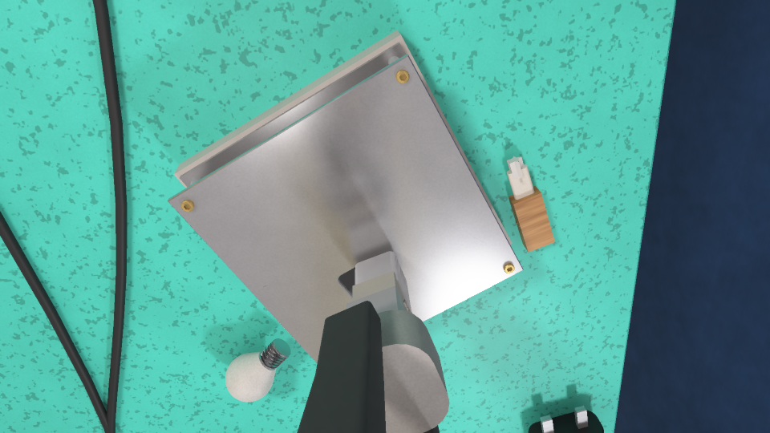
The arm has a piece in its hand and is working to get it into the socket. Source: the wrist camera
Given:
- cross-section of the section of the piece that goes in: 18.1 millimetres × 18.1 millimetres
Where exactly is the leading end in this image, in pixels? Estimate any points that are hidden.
(381, 273)
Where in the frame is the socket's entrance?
(365, 282)
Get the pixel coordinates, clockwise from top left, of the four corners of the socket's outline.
(336, 278), (372, 258), (393, 286), (358, 305)
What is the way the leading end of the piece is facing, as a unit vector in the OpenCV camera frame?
[-0.04, -0.38, 0.92]
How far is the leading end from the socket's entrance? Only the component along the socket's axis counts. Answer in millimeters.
3.8 mm
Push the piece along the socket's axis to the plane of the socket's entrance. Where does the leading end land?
(380, 268)
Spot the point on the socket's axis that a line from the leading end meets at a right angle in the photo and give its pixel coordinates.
(366, 287)
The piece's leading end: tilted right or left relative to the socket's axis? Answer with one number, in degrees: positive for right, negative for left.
3
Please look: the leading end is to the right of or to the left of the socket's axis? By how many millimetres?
Right, 7.4 mm
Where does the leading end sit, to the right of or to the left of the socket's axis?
Right
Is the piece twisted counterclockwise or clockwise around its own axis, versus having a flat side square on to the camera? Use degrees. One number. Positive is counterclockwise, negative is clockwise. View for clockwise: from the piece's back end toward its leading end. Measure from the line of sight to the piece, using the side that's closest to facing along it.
18
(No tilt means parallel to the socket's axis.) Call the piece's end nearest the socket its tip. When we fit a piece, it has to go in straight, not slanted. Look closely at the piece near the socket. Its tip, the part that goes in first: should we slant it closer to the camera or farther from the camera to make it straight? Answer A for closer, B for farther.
A
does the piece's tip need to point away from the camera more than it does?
no
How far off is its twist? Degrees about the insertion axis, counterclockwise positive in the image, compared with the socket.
-9
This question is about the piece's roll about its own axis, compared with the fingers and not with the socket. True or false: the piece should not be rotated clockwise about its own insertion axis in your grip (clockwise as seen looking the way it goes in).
True
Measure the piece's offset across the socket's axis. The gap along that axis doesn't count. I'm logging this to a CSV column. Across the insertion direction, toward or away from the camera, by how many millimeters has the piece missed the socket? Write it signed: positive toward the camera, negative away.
6.2
